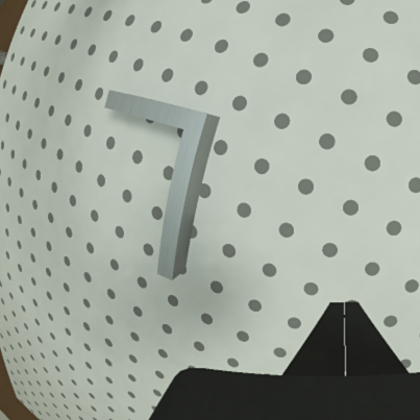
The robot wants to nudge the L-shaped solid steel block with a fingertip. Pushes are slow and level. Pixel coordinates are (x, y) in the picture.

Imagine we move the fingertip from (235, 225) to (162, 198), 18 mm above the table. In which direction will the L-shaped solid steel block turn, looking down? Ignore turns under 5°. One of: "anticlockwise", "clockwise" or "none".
clockwise
